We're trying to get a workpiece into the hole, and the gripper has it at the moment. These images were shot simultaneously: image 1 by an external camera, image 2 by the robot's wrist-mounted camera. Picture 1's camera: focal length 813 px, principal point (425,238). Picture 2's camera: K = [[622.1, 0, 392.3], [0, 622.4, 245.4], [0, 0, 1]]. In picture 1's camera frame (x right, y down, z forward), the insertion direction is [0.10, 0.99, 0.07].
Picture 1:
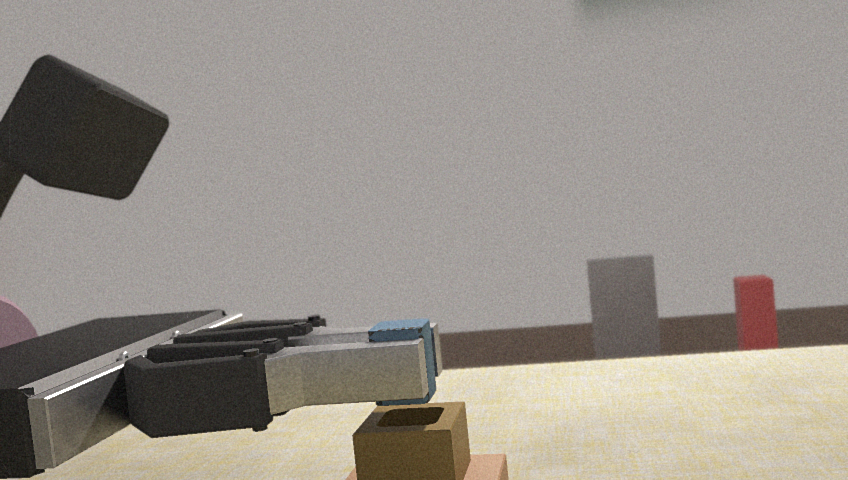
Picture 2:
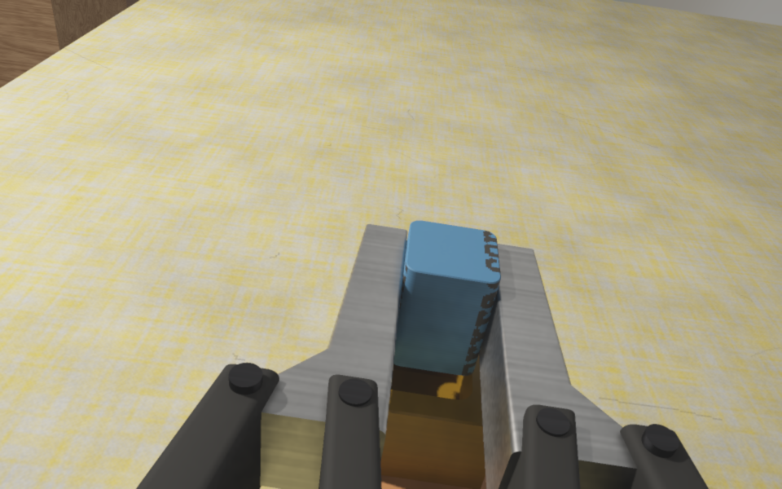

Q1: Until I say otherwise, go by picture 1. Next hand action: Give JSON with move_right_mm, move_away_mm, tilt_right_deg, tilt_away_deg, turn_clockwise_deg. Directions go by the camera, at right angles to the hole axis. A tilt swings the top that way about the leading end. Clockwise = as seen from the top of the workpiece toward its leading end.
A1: {"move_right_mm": 0.7, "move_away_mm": 0.0, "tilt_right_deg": 0, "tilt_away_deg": 0, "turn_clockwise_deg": 0}
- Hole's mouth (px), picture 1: (411,416)
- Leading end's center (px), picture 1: (406,397)
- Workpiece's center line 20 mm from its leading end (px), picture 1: (400,335)
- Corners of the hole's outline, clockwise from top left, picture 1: (388,409), (446,406), (435,424), (373,427)
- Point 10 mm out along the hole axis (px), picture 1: (407,385)
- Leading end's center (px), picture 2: (432,341)
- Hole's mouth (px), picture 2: (426,360)
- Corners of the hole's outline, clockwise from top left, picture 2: (385,323), (470,336), (473,402), (377,387)
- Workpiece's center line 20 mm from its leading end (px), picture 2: (450,264)
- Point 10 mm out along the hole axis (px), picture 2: (434,325)
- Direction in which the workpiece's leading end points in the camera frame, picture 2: [-0.13, 0.81, 0.57]
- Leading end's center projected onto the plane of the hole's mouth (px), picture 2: (427,362)
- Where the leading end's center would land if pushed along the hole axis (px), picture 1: (408,416)
